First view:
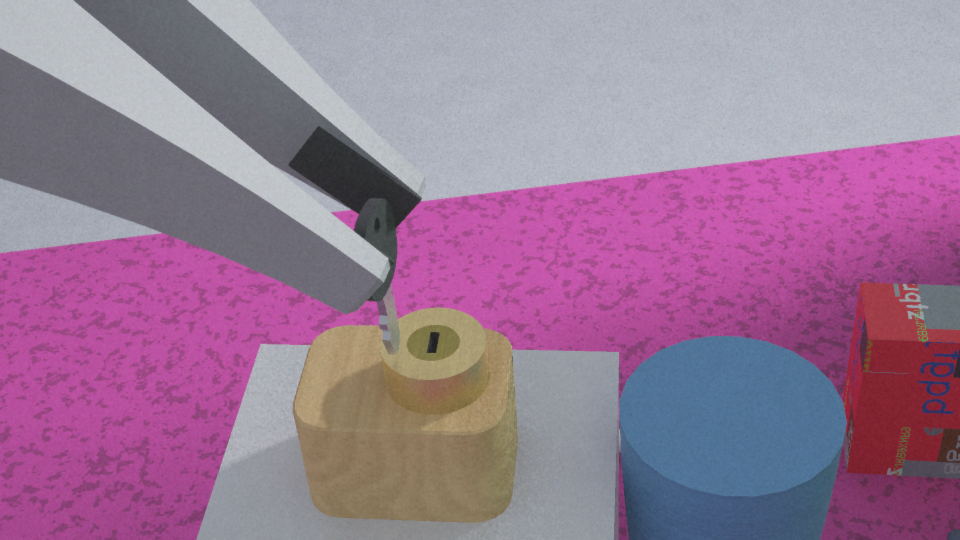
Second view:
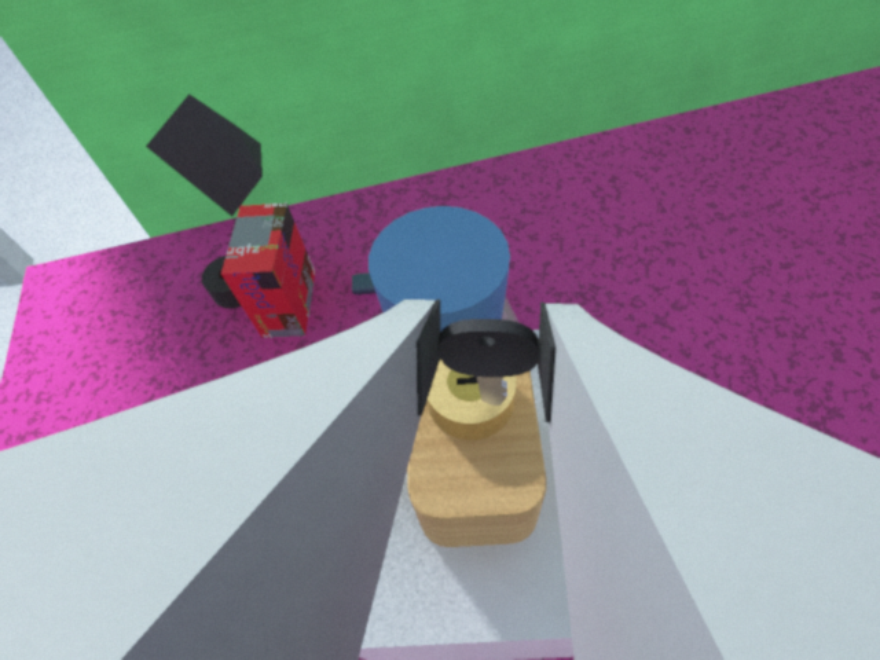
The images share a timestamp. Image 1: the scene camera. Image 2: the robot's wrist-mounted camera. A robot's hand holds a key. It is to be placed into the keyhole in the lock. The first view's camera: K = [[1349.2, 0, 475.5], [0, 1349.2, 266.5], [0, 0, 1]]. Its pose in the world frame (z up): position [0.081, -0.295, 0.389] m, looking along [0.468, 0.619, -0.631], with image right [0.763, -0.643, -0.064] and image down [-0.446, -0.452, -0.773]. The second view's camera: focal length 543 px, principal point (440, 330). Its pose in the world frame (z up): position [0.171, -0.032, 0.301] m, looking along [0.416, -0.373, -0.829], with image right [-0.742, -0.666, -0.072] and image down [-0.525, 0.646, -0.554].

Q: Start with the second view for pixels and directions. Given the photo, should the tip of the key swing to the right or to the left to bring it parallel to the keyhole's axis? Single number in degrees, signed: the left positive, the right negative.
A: 4
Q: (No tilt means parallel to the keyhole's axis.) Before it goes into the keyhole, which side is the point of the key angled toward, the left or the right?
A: It's angled toward the right.
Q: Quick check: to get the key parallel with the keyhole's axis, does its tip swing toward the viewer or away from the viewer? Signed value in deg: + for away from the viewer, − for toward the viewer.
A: -3
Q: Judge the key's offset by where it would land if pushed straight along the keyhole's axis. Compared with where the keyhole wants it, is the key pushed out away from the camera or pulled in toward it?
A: Pulled in
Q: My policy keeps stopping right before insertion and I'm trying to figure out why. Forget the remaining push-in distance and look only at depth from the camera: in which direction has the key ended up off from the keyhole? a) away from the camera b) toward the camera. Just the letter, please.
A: b
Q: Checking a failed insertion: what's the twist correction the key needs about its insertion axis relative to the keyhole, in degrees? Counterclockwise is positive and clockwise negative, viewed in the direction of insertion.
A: 7°
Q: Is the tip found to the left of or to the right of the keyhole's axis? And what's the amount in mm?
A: Right, 7.3 mm
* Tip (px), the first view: (393, 352)
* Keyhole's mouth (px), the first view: (433, 342)
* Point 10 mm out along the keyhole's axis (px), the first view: (429, 312)
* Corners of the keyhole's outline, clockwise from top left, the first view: (430, 332), (439, 332), (436, 353), (426, 353)
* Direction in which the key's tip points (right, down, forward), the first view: [0.11, 0.82, 0.57]
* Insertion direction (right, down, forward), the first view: [0.06, 0.77, 0.63]
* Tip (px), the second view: (496, 402)
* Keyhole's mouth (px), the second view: (469, 380)
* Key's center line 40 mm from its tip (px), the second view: (485, 329)
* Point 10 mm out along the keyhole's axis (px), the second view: (468, 363)
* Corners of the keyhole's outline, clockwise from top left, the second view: (456, 378), (482, 376), (483, 383), (456, 385)
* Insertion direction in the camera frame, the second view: [0.07, 0.55, 0.83]
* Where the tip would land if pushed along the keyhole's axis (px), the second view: (495, 406)
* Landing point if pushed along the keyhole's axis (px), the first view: (394, 360)
